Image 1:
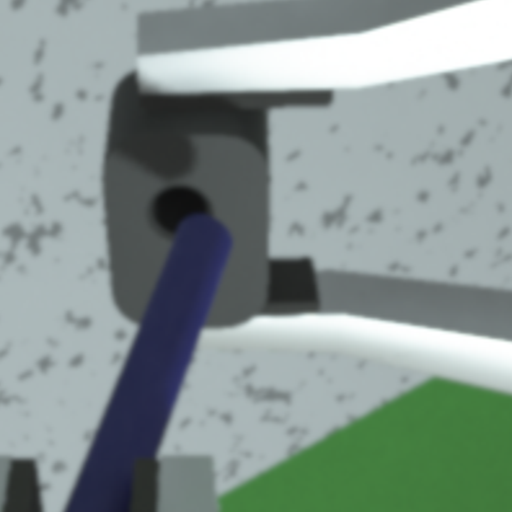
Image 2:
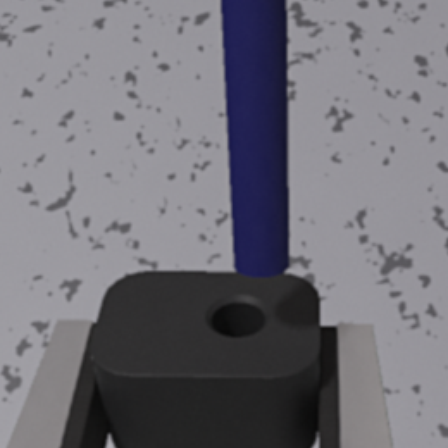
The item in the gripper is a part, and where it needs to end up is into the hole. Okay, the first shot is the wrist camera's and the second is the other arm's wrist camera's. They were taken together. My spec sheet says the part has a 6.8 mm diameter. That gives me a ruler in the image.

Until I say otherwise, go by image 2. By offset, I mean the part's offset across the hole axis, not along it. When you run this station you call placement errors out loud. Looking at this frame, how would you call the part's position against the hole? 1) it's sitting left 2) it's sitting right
2
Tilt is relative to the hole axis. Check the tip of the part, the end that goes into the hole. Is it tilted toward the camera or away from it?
Toward the camera
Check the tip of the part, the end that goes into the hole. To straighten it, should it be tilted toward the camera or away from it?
Away from it
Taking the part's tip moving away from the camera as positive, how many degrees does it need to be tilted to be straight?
12°
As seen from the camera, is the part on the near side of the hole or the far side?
near
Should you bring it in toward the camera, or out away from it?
Out away from it
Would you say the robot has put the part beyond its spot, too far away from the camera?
No
